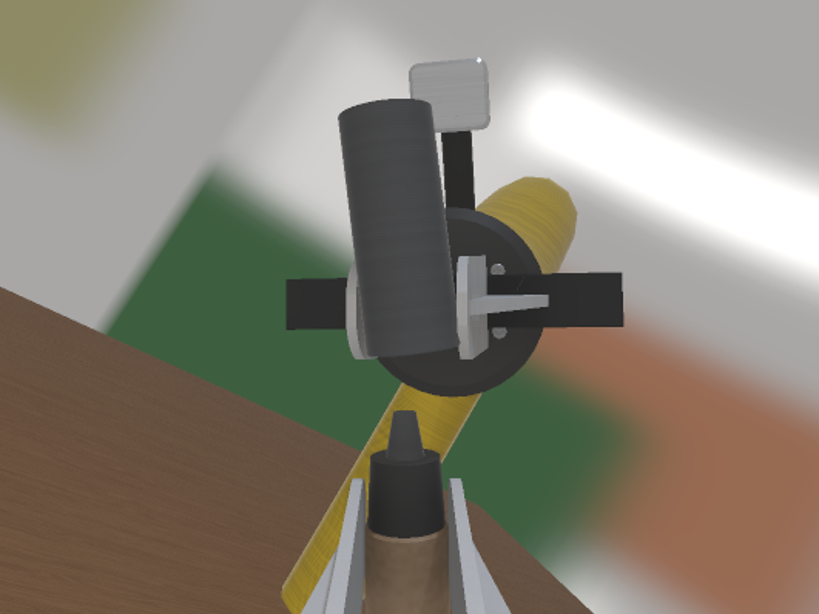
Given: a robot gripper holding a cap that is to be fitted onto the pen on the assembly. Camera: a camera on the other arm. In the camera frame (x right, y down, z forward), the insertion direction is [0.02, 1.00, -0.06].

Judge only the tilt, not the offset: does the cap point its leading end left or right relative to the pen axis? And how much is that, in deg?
right, 6°
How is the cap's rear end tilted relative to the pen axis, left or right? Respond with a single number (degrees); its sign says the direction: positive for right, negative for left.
-6
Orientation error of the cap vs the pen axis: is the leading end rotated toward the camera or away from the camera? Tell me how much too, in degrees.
away, 1°
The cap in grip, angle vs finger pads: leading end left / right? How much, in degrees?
right, 6°
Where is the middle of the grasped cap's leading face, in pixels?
[414, 349]
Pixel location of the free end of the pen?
[404, 412]
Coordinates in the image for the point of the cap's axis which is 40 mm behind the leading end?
[390, 155]
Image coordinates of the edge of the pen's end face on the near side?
[404, 414]
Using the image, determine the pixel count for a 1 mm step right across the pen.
4.9
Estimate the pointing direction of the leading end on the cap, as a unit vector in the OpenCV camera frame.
[0.12, 0.99, -0.04]
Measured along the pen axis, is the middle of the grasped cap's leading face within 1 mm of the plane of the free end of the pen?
no
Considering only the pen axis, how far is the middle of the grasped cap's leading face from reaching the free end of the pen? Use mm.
12.7 mm
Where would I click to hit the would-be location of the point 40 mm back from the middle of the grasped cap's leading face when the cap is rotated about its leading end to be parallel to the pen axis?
[410, 155]
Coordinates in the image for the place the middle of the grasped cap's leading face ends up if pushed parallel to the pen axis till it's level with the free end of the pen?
[415, 412]
